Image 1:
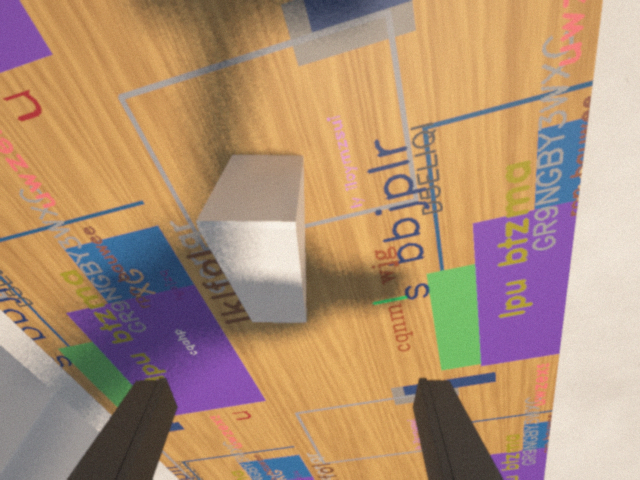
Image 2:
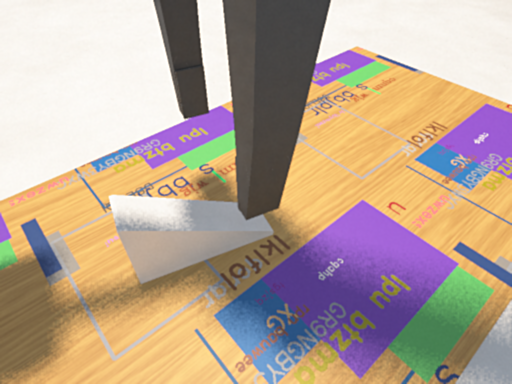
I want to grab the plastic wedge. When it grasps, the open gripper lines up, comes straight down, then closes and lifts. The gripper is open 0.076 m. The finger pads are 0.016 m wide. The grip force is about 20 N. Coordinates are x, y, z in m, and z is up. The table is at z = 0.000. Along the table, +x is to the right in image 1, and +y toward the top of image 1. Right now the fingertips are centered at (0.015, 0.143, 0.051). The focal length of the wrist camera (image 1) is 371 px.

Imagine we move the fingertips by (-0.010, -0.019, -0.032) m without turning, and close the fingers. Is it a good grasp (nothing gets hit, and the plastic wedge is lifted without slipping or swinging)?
No.

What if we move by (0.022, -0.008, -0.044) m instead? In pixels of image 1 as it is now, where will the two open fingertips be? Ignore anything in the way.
(263, 310) and (442, 309)

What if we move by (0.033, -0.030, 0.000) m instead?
(282, 442) and (494, 443)

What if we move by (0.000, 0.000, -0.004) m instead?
(176, 382) and (412, 381)
